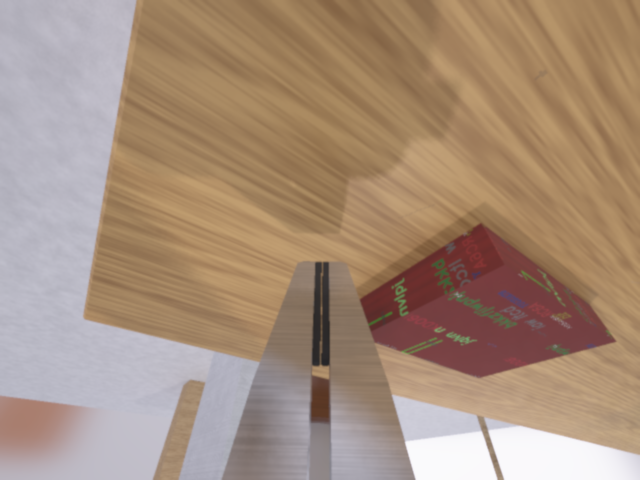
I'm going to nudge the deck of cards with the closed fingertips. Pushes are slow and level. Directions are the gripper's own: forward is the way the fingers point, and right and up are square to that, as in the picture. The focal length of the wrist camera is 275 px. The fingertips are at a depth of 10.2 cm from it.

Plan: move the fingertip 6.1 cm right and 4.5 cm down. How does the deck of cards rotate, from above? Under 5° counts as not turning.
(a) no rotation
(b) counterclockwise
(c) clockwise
b
